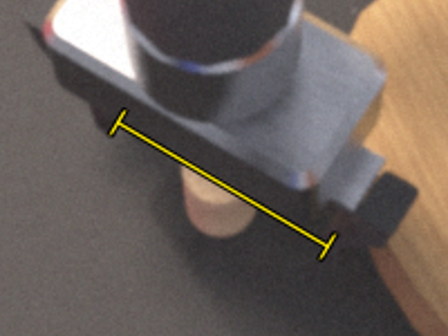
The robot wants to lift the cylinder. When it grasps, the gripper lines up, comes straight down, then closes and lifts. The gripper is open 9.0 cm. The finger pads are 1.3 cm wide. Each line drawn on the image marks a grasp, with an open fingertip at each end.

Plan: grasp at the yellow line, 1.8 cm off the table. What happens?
It's held firmly, and lifts cleanly.
